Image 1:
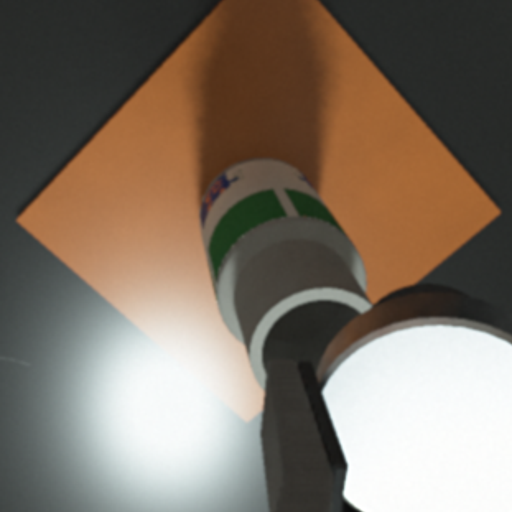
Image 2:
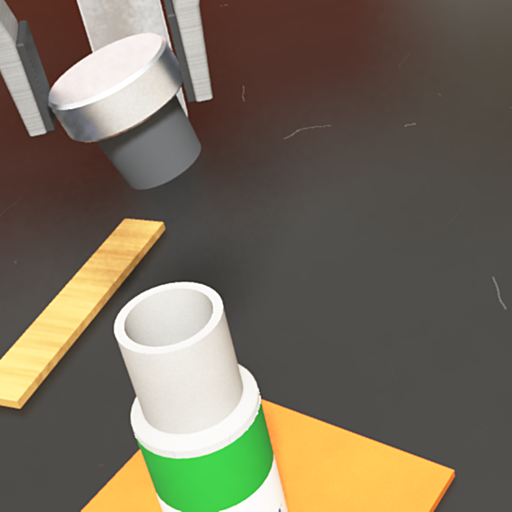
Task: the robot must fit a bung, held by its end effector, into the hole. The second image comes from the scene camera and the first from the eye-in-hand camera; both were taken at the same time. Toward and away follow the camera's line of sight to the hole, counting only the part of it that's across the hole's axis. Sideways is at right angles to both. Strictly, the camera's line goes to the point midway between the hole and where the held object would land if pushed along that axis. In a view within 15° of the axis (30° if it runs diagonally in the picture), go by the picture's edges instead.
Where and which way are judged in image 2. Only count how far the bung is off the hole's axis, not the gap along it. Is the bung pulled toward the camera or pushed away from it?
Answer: pushed
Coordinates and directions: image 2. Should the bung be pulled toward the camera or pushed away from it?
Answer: pulled
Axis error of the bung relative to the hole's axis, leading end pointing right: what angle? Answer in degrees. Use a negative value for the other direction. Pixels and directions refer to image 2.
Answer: 15.1
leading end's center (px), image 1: [423, 345]
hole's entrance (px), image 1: [318, 351]
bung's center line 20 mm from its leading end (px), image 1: [429, 390]
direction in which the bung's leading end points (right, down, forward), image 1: [0.27, -0.40, 0.88]
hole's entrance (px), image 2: [168, 316]
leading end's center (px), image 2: [164, 163]
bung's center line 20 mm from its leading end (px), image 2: [132, 111]
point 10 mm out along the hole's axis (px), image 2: [161, 292]
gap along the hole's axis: 41.7 mm
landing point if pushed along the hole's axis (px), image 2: [192, 268]
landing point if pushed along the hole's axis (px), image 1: [368, 267]
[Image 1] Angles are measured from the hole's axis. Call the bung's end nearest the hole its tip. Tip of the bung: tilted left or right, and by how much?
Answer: Right by 11.7°
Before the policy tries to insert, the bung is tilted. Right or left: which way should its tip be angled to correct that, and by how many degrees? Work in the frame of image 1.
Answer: Left, 11.7 degrees
